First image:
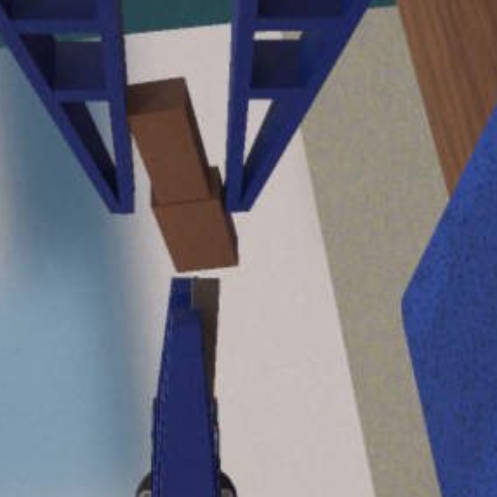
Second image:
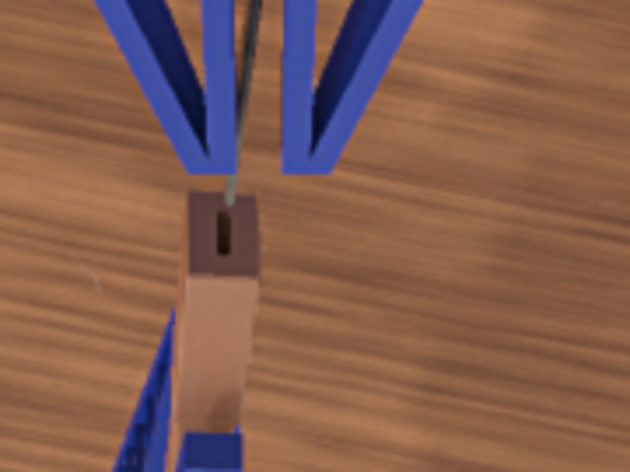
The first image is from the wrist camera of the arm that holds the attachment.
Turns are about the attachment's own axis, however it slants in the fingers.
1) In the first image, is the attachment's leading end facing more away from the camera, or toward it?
away
